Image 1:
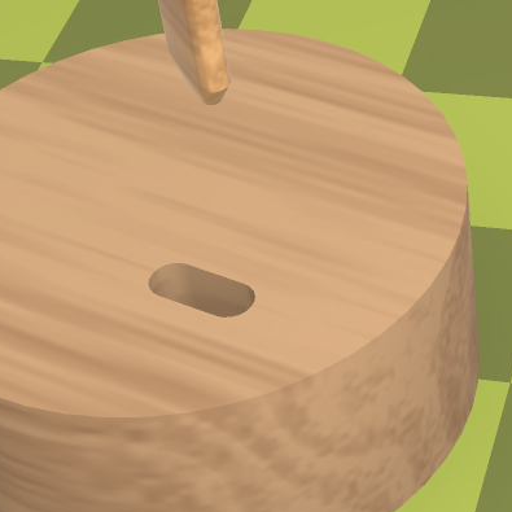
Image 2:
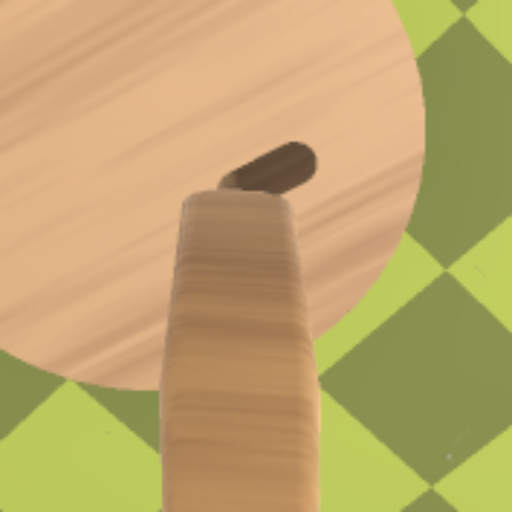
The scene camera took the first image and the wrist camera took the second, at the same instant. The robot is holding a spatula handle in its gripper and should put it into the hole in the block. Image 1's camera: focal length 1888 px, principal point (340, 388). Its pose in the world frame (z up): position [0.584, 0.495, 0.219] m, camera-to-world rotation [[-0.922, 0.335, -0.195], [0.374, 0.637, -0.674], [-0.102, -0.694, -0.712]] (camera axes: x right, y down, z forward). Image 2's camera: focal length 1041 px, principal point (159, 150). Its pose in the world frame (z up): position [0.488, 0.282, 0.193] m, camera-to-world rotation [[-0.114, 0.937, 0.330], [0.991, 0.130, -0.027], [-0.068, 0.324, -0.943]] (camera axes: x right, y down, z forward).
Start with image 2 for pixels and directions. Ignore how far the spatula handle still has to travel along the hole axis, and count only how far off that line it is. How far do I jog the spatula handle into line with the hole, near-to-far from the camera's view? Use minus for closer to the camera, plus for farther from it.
+8.1 mm
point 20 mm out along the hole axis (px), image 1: (178, 182)
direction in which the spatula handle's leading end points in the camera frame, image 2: [0.07, -0.32, 0.94]
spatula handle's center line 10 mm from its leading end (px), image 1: (192, 26)
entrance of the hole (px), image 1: (201, 289)
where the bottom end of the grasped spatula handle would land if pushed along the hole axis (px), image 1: (234, 250)
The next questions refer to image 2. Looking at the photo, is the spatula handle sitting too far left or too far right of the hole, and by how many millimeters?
Too far left, 4.3 mm
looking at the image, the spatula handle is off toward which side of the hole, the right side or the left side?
the left side
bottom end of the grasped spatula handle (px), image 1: (203, 88)
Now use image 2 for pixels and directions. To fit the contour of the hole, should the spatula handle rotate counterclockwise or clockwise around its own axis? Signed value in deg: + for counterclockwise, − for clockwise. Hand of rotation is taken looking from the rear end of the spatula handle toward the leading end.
32.3
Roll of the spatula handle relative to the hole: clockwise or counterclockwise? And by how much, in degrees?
32.3 degrees clockwise
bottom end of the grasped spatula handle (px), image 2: (237, 199)
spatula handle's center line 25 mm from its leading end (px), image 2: (238, 285)
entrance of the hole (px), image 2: (266, 177)
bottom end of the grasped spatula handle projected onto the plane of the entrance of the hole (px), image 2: (237, 130)
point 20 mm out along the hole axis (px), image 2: (271, 227)
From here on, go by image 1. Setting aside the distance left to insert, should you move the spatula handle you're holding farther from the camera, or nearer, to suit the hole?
Nearer
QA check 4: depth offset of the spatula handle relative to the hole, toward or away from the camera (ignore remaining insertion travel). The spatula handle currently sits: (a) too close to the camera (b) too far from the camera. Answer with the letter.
b
